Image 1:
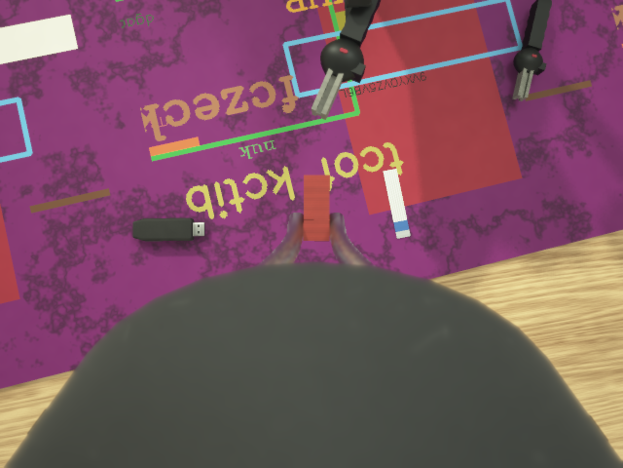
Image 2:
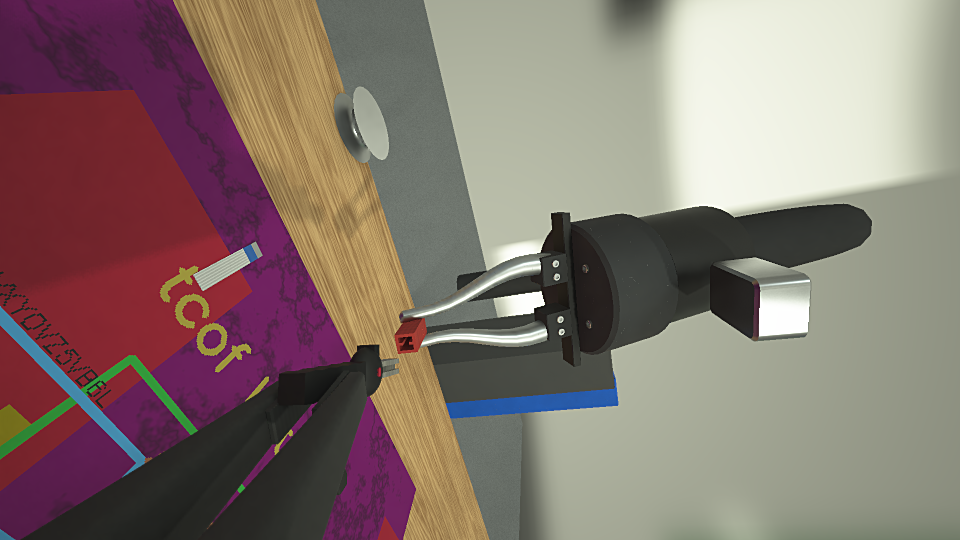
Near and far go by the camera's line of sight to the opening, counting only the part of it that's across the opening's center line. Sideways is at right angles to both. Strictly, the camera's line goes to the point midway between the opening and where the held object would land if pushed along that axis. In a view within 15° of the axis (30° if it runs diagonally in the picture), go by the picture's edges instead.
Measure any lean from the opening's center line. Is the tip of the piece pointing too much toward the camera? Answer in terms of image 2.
No

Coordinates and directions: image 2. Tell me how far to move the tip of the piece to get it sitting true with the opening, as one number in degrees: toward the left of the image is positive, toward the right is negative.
18°
